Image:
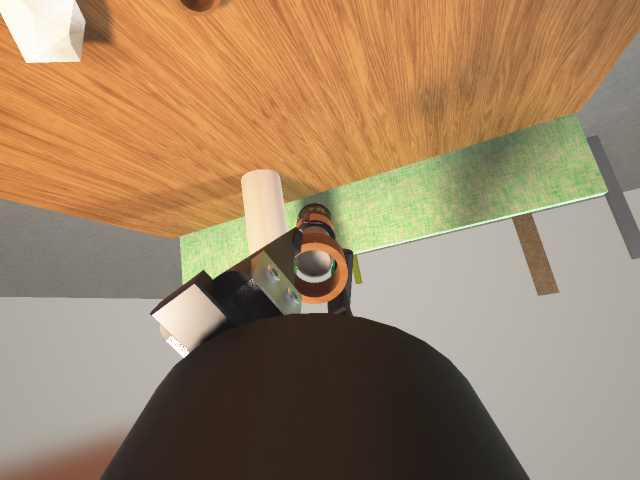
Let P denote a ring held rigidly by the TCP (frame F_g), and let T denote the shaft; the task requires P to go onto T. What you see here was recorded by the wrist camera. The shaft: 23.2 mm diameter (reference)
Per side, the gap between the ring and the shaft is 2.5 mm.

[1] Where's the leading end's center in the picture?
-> [314, 261]

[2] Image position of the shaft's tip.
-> [314, 261]

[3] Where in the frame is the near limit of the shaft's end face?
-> [314, 246]

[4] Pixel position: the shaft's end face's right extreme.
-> [330, 261]

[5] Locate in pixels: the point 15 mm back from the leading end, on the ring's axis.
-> [314, 271]

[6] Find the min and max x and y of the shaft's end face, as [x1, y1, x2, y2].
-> [298, 246, 330, 275]

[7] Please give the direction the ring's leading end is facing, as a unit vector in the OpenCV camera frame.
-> [0.00, -0.32, 0.95]

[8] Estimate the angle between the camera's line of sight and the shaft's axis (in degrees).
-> 22°

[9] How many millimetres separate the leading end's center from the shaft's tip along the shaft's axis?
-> 0.1 mm

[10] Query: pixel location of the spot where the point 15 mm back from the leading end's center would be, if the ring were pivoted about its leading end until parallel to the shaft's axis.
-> [314, 271]

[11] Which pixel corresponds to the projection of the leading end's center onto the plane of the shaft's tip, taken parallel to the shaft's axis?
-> [314, 261]

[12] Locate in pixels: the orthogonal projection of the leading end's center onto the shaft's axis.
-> [314, 261]
